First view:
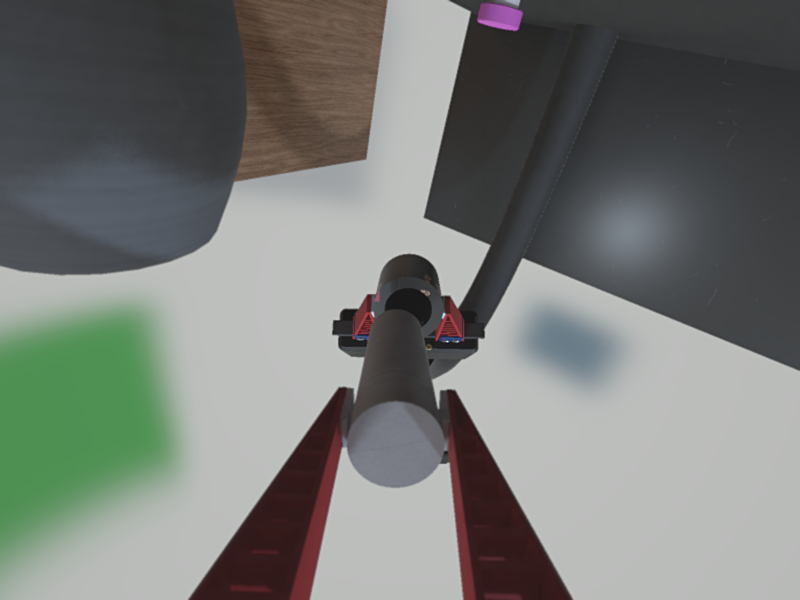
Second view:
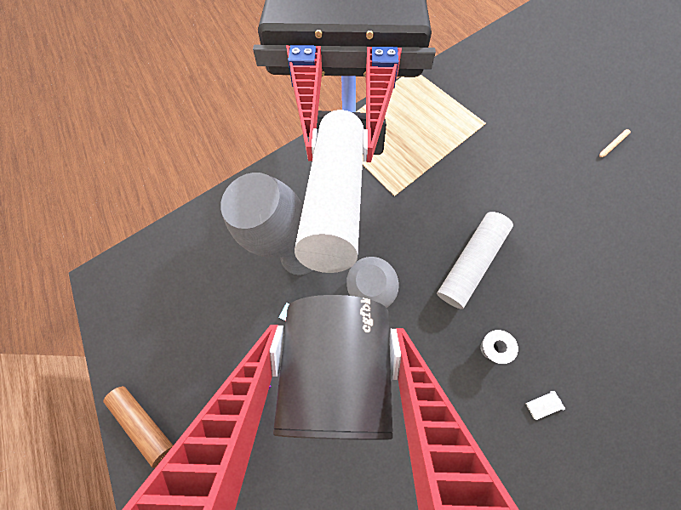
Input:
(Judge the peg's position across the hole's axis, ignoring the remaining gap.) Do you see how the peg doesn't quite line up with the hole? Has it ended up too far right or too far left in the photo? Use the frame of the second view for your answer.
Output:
It's ended up too far left.

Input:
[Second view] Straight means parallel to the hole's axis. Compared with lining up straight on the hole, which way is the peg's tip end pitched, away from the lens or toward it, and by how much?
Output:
Toward the lens, 10°

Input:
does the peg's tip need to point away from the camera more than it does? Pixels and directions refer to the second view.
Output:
yes

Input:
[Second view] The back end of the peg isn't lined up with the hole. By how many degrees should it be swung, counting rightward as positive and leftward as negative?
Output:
-3°

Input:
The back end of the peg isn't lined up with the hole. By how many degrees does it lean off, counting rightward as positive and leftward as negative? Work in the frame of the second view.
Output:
+3°

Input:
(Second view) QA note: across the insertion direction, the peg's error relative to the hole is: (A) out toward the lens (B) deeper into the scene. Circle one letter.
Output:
A
